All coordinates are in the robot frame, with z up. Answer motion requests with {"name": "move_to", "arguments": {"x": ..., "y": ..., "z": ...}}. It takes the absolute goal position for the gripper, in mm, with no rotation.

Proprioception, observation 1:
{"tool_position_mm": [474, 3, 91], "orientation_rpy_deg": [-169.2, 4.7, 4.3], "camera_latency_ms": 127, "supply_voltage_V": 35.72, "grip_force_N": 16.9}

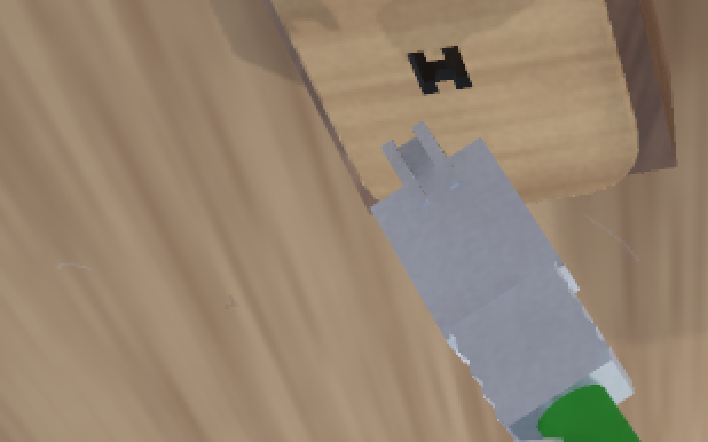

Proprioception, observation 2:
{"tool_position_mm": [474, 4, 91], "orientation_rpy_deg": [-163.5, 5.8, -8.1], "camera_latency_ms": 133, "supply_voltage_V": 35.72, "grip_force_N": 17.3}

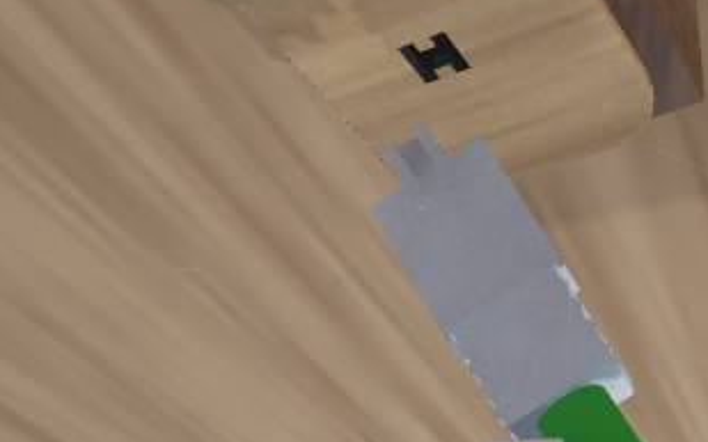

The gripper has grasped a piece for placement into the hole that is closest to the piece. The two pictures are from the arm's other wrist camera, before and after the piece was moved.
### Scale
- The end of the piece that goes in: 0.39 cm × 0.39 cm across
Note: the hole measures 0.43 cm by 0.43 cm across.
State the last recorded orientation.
[-163.5, 5.8, -8.1]
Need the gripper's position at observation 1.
[474, 3, 91]
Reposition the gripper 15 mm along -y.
{"name": "move_to", "arguments": {"x": 474, "y": -11, "z": 91}}
